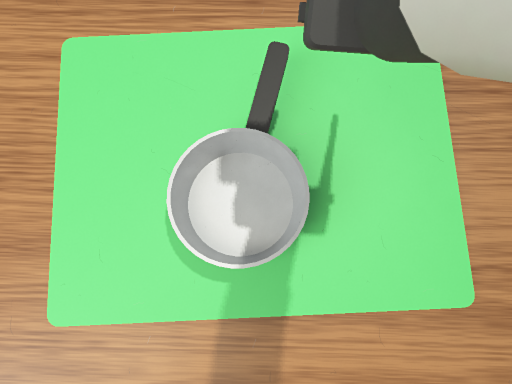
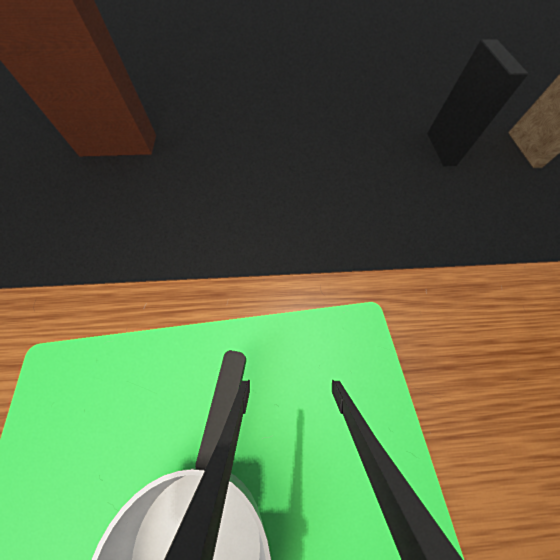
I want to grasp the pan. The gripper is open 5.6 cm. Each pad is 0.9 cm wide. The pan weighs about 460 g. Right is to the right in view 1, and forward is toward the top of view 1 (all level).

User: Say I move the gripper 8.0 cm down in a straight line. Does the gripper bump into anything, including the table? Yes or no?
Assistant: No
